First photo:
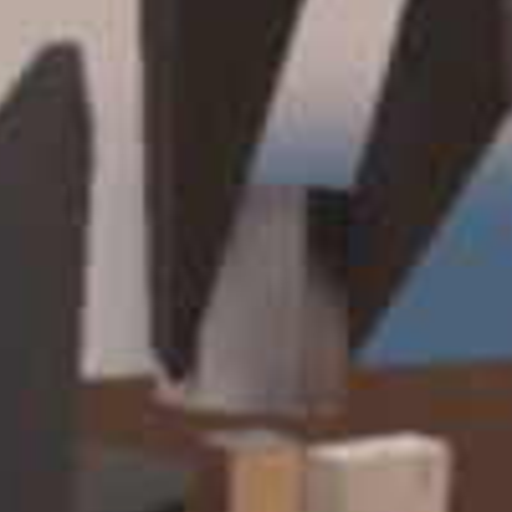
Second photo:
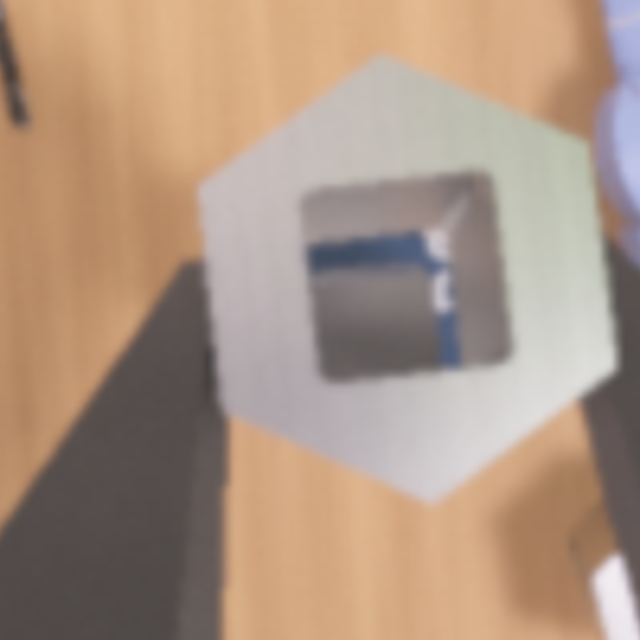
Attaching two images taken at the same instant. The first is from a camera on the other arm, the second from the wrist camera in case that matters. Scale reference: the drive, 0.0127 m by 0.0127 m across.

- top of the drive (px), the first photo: [251, 441]
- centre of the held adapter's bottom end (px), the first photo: [249, 405]
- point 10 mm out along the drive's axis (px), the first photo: [254, 379]
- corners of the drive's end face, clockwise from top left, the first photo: [198, 435], [267, 430], [305, 446], [234, 452]
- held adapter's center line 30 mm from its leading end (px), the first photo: [258, 220]
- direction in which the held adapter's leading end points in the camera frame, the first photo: [-0.05, 1.00, -0.09]
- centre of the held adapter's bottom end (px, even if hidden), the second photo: [379, 310]
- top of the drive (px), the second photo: [369, 349]
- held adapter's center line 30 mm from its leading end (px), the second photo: [401, 283]
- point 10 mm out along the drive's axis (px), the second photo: [369, 358]
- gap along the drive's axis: 4.9 mm
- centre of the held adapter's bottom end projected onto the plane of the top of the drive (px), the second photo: [379, 308]
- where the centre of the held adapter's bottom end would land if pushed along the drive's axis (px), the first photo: [248, 435]
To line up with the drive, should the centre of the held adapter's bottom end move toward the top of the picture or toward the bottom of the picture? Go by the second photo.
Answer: down
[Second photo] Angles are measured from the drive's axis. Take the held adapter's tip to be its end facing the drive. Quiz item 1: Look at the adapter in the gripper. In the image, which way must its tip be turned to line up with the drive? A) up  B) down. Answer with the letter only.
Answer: A
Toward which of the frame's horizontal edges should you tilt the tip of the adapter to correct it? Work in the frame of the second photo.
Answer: Toward the top edge
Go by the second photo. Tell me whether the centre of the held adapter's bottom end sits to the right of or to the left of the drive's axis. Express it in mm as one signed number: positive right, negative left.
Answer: +0.9
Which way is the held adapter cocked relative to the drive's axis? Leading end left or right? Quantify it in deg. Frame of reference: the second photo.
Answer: left, 2.9°
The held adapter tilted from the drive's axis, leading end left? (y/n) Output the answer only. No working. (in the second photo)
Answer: yes
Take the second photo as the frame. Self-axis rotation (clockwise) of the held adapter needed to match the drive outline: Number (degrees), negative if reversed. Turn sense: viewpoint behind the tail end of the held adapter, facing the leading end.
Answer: 0.0
